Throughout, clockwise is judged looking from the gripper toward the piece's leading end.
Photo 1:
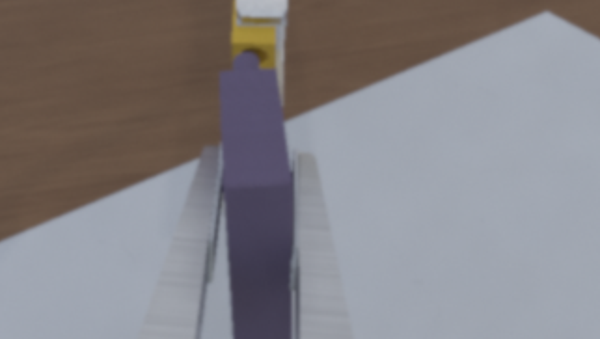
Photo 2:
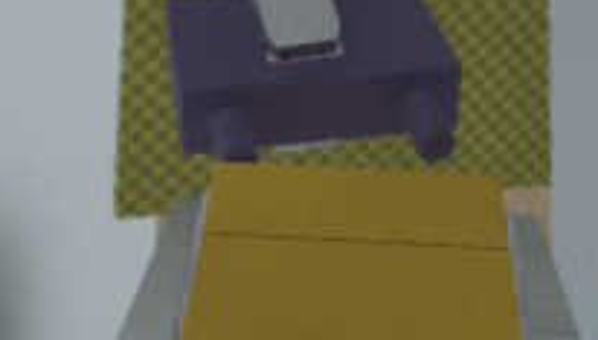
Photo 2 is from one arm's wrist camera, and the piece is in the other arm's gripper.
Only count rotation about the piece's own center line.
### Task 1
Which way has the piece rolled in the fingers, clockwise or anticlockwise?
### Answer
Anticlockwise
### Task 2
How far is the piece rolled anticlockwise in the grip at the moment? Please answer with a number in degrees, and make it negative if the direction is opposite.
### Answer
4.0
